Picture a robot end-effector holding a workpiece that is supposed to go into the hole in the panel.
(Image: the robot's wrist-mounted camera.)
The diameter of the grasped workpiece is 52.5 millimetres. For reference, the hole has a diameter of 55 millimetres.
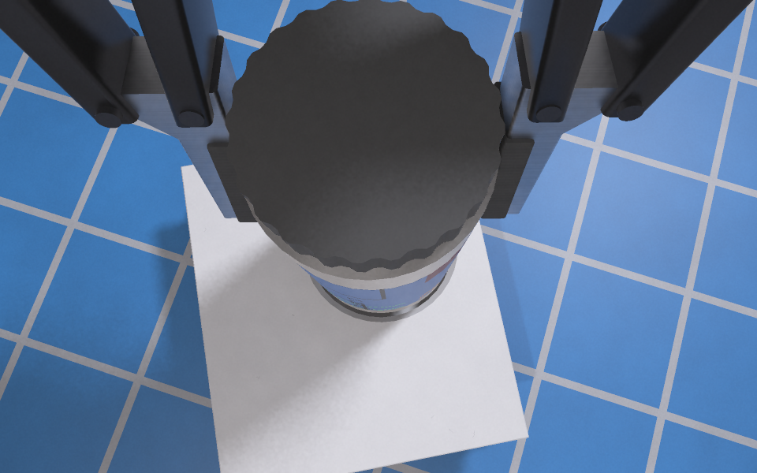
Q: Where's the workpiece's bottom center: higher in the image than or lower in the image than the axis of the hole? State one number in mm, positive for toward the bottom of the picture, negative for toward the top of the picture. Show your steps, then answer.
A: Bottom at [380, 241], hole at [380, 244]
Gap along the axis ≈ 7.1 mm
Pushed straight in, it lands at [380, 245]
Its miss has a component of 1.2 px toward the bottom of the picture
Scale that way ≈ 2.58 px/mm
Offset = 1.2 / 2.58 = 0.5 mm
Answer: 0.5
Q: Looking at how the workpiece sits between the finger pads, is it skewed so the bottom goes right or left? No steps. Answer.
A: right
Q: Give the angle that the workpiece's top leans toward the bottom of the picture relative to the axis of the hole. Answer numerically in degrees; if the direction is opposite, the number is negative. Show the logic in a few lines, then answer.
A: Bottom at [380, 241]
50 mm back along its center line: [376, 211]
If it were straight, that would be at [382, 208]
The difference has a component of 2.9 px toward the bottom of the picture
At about 3.36 px/mm, that's 2.9 / 3.36 = 0.9 mm
Its top leans asin(0.9 / 50) = 1° that way, so its bottom points toward the top of the picture
Answer: 1
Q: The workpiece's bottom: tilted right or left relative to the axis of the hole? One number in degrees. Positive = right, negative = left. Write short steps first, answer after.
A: Bottom at [380, 241]
50 mm back along its center line: [376, 211]
If it were straight, that would be at [382, 208]
The difference has a component of 6.2 px left
At about 3.47 px/mm, that's 6.2 / 3.47 = 1.8 mm
Its top leans asin(1.8 / 50) = 2° that way, so its bottom points right
Answer: 2
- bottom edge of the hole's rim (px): [380, 316]
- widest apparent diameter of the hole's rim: 144 px
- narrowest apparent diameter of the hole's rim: 140 px
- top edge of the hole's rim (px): [380, 175]
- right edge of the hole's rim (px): [452, 244]
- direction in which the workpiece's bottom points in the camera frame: [0.03, 0.19, 0.98]
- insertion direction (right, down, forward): [-0.01, 0.20, 0.98]
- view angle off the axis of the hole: 11°
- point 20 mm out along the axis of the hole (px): [381, 233]
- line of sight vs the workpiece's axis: 10°
